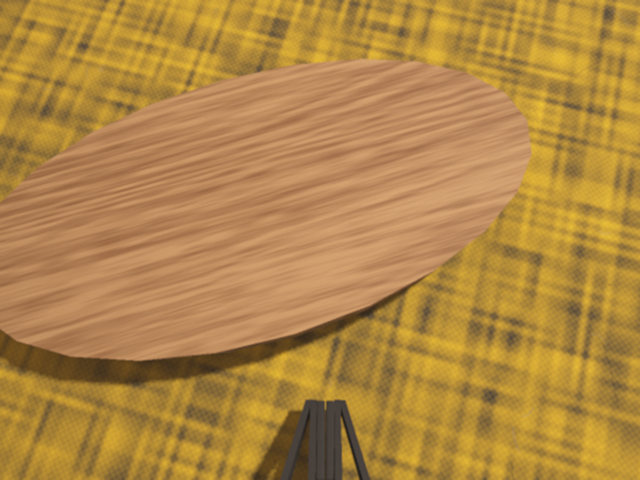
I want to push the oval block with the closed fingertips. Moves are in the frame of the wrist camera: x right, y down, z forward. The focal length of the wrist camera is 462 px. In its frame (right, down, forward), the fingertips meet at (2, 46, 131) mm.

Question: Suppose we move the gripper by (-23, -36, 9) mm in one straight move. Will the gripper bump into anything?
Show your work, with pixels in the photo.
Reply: Path of the gripper's tip: (325, 403) to (250, 272)
Height above the table: 7 mm to 7 mm
After 19 mm, a finger hits the oval block at (272, 340).
Answer: Yes

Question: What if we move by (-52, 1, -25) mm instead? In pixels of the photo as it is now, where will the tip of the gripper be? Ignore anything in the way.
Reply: (101, 446)

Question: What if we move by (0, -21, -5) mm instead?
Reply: (325, 334)
